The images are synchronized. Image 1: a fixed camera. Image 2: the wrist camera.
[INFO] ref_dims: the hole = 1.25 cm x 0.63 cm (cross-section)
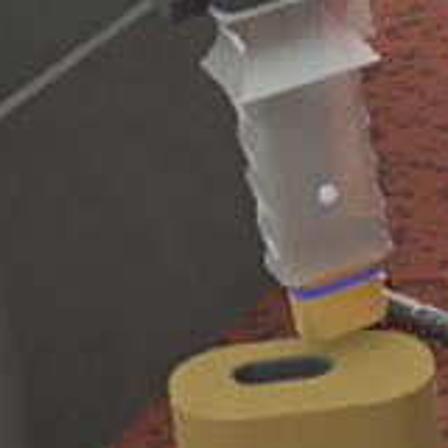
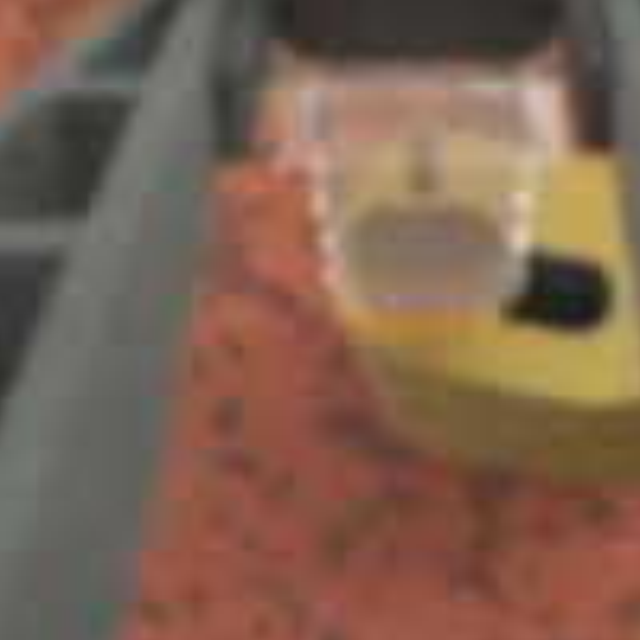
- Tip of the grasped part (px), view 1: (343, 322)
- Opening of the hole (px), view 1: (282, 369)
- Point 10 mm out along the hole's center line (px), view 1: (274, 298)
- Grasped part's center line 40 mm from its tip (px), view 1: (287, 44)
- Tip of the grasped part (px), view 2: (426, 306)
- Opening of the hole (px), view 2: (540, 289)
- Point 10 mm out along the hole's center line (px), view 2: (531, 247)
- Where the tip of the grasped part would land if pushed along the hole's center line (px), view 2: (431, 319)
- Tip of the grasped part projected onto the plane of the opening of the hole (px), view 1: (345, 346)
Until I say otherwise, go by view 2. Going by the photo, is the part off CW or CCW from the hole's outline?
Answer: It's off 15.0° CCW.
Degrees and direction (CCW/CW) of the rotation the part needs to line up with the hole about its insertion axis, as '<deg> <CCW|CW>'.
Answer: 15.0 CW
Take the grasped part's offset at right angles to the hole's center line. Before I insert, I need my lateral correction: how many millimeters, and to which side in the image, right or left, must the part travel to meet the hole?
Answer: 9.7 mm, right
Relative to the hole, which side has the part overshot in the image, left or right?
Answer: Left
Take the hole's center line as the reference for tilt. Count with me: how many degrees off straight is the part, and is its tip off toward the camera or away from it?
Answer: 2.6 degrees, toward the camera.
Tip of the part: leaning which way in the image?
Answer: Left
